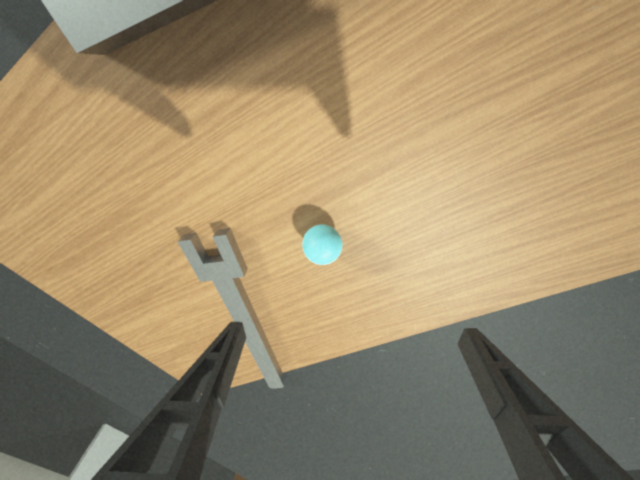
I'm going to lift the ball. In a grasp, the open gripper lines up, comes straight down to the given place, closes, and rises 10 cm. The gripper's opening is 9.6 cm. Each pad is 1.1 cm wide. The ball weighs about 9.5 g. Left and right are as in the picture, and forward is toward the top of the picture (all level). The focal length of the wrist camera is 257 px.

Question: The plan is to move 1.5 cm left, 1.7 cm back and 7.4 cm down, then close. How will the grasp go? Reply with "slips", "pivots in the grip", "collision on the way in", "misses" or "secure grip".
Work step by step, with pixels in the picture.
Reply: Open fingertips: (257, 259) and (389, 262)
Their height above the table: 3.5 cm
Way in: clear.
Between the pads: nothing. They close 0.3 cm short of it.
Answer: misses
